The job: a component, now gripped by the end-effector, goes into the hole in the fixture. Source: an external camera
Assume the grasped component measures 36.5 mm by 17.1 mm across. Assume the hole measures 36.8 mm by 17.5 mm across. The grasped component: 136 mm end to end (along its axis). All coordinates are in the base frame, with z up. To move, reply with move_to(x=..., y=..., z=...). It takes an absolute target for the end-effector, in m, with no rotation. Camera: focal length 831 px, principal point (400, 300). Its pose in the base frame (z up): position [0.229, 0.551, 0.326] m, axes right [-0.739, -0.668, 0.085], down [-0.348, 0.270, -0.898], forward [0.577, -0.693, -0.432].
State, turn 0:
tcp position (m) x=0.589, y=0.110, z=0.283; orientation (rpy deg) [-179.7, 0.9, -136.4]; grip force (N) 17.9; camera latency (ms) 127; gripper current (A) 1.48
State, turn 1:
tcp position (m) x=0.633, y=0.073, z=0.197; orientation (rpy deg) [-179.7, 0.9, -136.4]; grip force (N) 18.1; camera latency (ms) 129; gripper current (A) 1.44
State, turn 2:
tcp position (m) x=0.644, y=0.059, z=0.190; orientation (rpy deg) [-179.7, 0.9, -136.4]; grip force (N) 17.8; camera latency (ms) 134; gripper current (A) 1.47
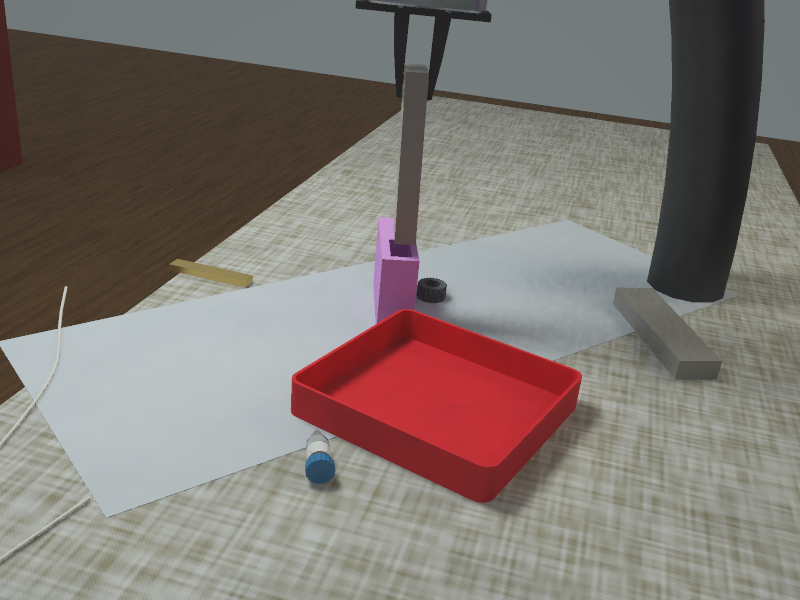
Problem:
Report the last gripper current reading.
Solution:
1.47 A
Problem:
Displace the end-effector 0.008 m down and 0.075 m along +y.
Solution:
move_to(x=0.644, y=0.134, z=0.182)
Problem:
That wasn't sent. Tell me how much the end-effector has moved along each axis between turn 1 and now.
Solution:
x=0.011, y=-0.014, z=-0.007
